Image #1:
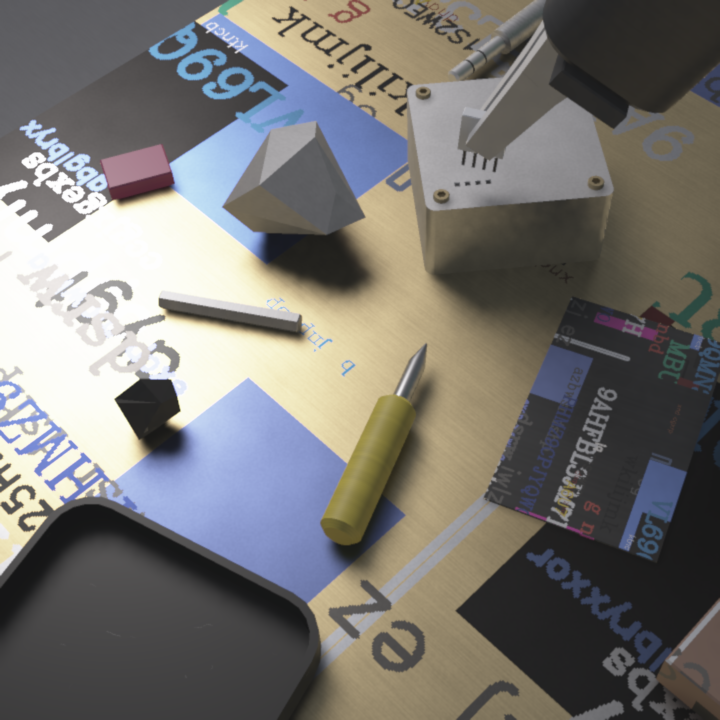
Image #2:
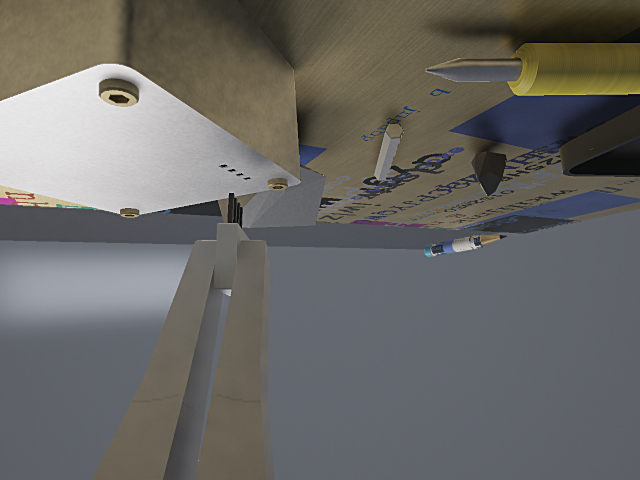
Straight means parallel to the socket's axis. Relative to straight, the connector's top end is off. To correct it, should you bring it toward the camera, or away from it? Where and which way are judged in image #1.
toward

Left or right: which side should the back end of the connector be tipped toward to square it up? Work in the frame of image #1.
Left

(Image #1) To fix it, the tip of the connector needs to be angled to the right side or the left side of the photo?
It needs to be angled to the right side.

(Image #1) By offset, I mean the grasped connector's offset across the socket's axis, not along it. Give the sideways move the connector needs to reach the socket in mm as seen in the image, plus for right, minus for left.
-1.5 mm

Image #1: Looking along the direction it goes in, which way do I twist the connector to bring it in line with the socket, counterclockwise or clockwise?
Twist it 21° counterclockwise.

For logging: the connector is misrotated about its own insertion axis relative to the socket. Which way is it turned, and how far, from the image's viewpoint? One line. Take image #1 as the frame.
clockwise 21 degrees

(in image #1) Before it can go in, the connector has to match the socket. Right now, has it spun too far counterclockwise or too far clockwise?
clockwise
